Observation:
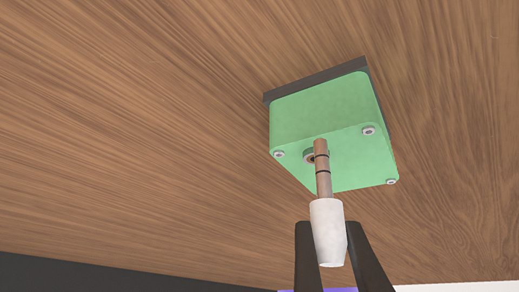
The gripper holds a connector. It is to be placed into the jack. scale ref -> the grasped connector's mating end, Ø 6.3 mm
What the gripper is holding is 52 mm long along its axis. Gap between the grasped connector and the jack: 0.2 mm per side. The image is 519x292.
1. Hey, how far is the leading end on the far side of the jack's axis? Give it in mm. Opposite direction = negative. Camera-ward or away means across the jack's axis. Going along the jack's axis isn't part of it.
-28.4
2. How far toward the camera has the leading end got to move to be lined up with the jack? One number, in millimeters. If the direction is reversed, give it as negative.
-28.4
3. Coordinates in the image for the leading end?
[320, 140]
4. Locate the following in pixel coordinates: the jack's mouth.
[316, 158]
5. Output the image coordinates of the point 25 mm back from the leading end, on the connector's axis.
[324, 192]
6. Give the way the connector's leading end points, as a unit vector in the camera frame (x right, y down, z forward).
[0.03, -0.85, 0.53]
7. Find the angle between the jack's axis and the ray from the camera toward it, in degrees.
61.8 deg
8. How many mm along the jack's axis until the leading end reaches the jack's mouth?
6.0 mm
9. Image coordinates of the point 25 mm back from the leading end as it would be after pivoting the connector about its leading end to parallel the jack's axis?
[325, 192]
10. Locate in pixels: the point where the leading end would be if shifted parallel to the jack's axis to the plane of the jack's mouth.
[318, 129]
